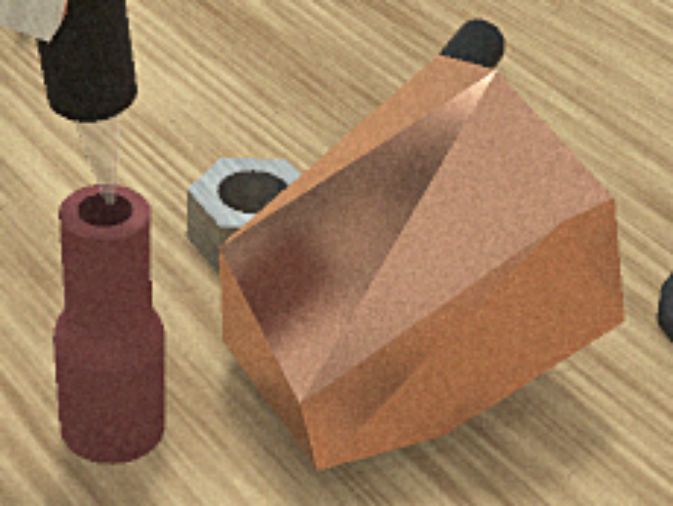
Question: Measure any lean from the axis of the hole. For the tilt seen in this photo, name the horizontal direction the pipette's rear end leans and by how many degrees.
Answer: Left, 6°
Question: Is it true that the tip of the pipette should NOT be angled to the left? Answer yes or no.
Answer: no
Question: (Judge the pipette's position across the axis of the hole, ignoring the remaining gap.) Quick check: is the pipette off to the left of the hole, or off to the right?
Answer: It's off to the right.
